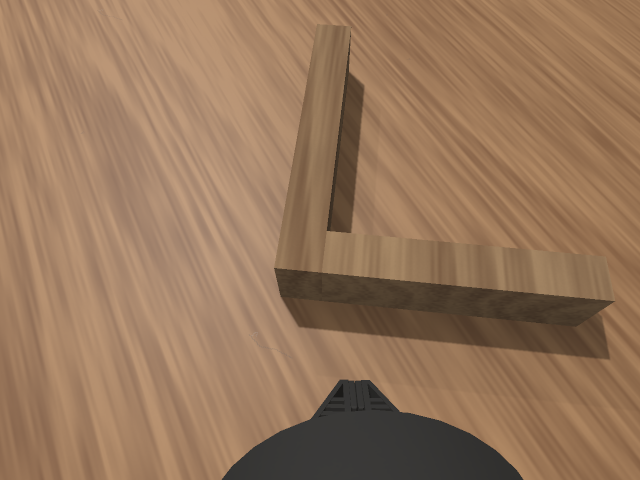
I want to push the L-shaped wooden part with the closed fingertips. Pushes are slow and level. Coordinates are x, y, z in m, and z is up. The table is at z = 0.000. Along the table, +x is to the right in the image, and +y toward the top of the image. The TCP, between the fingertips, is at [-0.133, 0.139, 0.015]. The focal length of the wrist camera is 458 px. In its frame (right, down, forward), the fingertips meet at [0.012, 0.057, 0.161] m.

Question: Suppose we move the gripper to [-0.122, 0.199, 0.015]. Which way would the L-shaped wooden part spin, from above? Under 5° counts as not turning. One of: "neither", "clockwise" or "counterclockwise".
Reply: neither

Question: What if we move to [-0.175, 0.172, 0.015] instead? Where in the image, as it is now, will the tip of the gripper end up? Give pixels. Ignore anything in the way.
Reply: [240, 312]
